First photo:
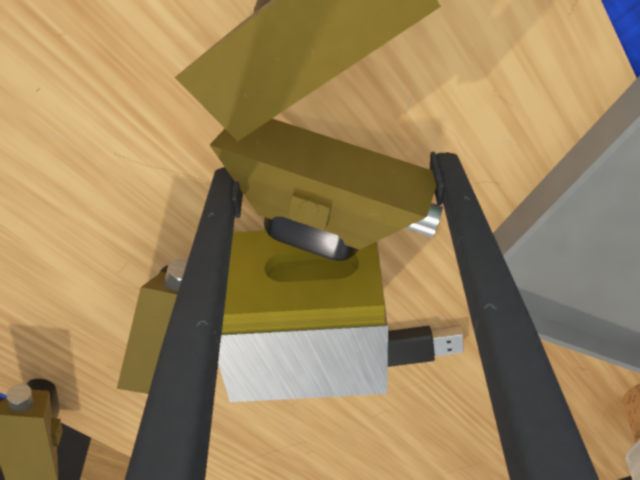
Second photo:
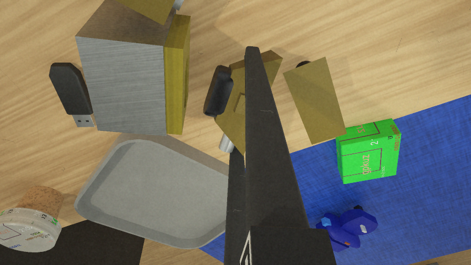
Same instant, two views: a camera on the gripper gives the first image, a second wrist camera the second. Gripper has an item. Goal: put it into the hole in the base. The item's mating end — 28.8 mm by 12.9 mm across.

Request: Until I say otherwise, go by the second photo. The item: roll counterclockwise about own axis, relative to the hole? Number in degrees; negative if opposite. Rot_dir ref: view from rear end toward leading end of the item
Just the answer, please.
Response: -19
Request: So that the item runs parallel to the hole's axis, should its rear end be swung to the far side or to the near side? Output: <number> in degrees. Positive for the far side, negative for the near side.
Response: -10
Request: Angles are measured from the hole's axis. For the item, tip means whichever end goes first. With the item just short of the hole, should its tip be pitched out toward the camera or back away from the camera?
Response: Back away from the camera
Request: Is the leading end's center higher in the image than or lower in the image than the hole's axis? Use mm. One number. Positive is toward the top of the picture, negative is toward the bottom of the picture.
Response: -2
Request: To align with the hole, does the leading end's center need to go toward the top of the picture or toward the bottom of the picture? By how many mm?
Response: up, 2 mm
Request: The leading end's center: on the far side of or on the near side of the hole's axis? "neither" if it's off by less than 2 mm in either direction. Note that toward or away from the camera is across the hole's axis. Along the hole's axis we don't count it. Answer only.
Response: neither
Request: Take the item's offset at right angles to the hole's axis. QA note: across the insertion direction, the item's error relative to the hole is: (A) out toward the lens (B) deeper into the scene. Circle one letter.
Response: A
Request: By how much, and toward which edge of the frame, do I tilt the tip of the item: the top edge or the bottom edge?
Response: 10° toward the bottom edge
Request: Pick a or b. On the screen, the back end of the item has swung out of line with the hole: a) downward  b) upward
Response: a
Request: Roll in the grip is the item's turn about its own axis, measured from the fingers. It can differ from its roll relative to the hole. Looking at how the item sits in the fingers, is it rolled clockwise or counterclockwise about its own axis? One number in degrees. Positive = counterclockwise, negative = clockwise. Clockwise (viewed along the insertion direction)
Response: -18
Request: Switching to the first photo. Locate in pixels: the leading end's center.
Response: (310, 237)
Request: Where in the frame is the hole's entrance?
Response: (311, 264)
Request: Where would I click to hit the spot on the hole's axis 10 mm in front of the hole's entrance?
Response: (309, 241)
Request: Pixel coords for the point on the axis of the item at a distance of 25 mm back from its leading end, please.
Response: (326, 167)
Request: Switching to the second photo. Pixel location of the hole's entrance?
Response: (186, 84)
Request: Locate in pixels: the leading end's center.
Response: (210, 89)
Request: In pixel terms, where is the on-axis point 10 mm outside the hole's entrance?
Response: (204, 85)
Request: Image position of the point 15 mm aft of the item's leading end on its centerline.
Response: (236, 97)
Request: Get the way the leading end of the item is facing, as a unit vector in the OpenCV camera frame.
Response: [-0.93, -0.23, -0.30]
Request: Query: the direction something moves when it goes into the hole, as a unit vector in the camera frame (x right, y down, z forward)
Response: [-0.99, -0.08, -0.10]
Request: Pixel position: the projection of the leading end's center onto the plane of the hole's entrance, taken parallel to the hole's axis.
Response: (185, 87)
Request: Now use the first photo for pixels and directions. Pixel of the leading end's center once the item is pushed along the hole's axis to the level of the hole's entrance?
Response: (313, 270)
